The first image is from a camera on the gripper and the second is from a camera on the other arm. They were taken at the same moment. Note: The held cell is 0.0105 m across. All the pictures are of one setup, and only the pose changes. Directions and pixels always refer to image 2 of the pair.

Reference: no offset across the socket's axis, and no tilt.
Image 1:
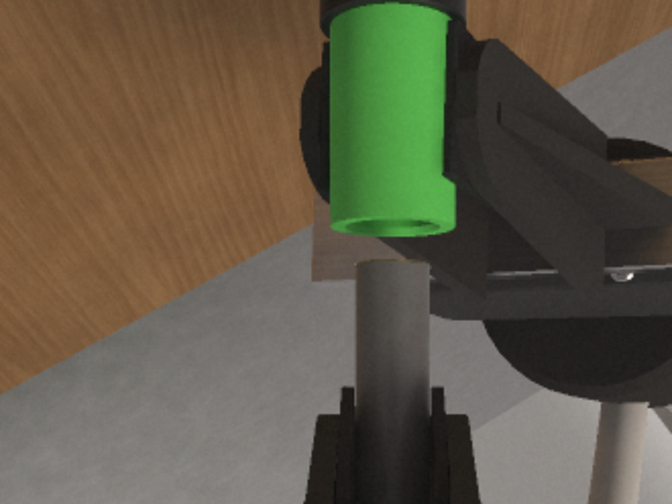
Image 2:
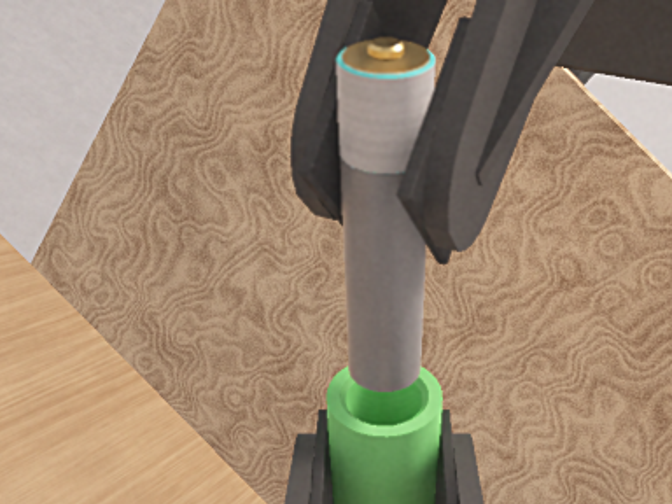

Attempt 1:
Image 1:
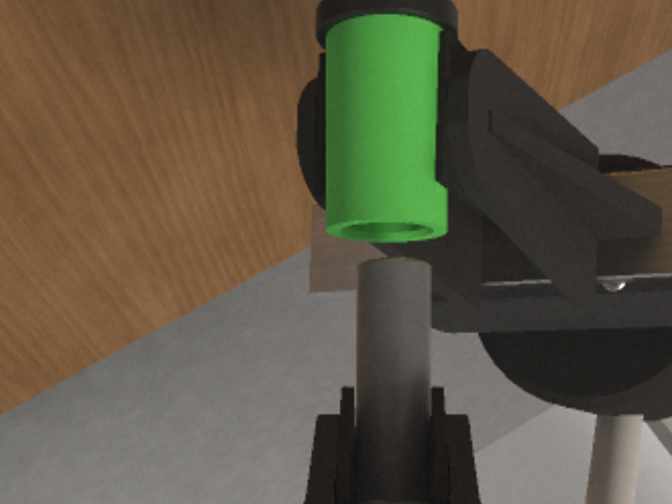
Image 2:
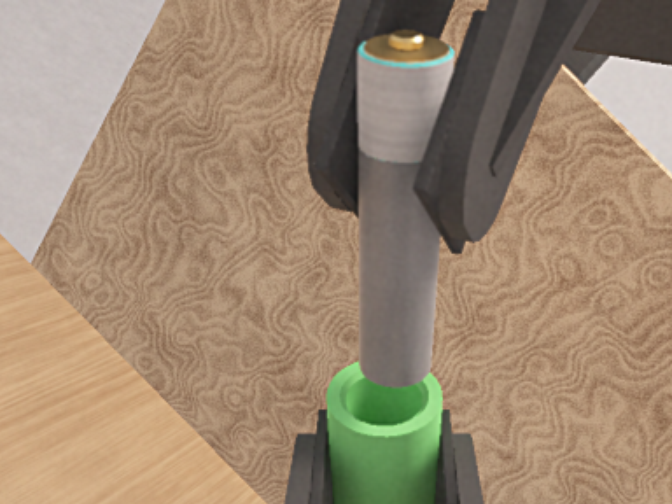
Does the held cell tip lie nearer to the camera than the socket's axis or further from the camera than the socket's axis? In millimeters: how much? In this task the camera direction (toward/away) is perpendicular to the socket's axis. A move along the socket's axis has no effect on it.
1 mm further
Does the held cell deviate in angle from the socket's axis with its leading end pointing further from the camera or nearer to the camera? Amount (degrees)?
3° nearer
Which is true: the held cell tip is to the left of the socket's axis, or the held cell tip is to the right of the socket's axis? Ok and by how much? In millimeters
2 mm right
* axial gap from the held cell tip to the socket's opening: 5 mm
